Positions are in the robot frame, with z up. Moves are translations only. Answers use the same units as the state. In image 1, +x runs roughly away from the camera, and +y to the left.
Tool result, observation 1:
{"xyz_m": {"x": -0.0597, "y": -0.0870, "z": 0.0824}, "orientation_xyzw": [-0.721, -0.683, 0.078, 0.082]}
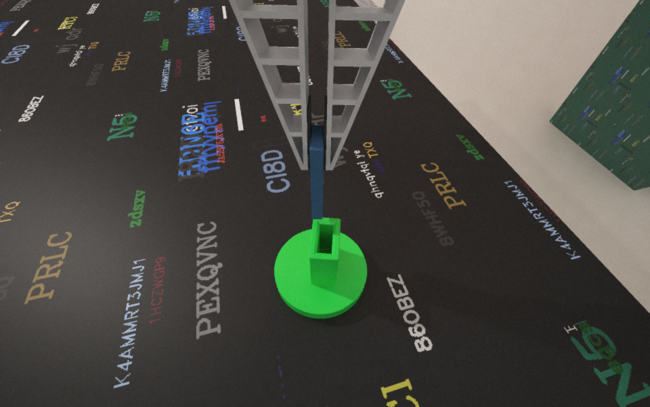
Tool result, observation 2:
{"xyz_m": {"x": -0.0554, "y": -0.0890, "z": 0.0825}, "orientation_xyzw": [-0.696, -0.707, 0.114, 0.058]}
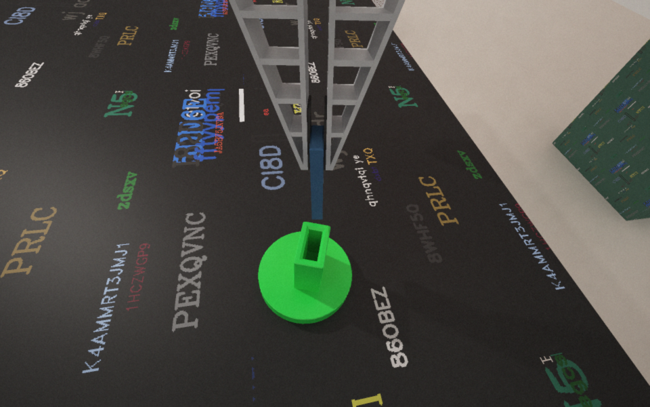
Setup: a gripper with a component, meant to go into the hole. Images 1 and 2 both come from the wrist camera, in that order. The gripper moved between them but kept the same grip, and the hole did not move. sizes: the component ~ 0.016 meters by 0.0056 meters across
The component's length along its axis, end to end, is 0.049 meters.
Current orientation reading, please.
[-0.696, -0.707, 0.114, 0.058]
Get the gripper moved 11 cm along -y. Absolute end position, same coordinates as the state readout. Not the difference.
{"x": -0.0554, "y": -0.1990, "z": 0.0825}
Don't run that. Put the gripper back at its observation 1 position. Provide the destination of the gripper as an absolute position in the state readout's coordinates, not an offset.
{"x": -0.0597, "y": -0.0870, "z": 0.0824}
